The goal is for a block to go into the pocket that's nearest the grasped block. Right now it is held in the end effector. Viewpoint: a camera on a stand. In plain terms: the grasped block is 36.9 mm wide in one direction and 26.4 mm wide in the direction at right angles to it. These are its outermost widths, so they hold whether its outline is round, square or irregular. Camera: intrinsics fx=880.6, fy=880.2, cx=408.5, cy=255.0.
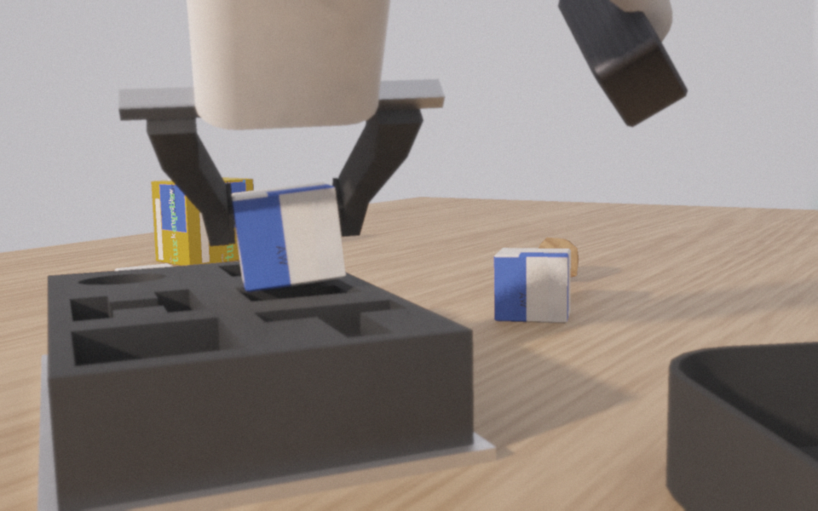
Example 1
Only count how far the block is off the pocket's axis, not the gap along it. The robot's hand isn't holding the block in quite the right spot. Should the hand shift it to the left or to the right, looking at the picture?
It should shift it to the right.

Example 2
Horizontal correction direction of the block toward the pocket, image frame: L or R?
R

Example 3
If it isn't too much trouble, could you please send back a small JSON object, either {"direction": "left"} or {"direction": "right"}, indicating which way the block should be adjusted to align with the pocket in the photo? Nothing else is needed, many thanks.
{"direction": "right"}

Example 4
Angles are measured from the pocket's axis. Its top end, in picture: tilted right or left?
left

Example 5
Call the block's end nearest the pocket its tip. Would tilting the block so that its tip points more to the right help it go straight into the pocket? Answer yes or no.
no

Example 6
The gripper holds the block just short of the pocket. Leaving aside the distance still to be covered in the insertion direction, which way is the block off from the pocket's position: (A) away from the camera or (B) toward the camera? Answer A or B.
A

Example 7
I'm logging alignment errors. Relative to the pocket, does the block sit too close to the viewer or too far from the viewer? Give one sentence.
It sits too far from the viewer.

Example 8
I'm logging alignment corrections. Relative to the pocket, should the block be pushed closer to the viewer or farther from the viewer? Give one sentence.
It should be pushed closer to the viewer.
